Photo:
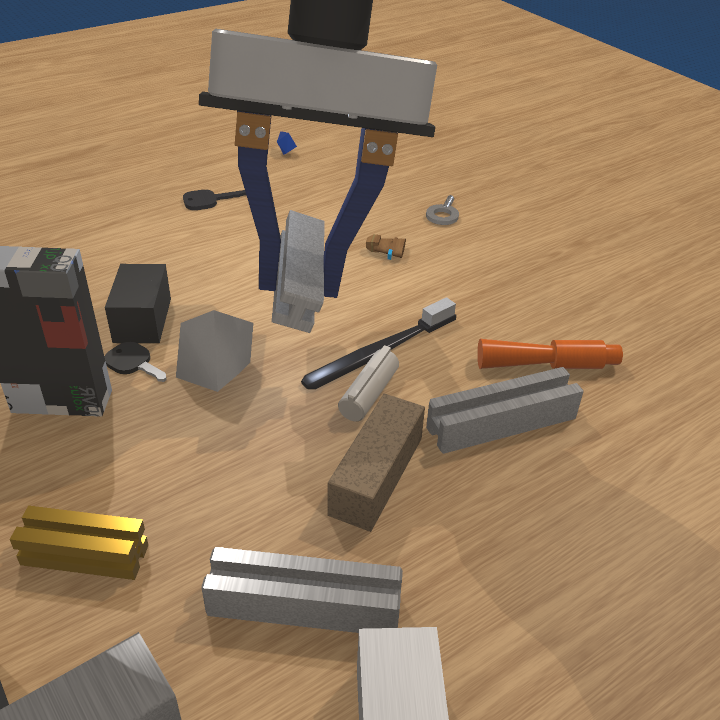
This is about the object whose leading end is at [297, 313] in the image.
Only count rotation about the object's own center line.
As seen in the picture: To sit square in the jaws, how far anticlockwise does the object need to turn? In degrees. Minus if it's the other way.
+12
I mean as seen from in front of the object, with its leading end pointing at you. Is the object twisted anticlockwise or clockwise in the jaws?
Clockwise
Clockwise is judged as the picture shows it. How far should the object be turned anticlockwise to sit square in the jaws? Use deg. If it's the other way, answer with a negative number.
+12
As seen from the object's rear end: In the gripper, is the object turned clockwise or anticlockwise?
Anticlockwise
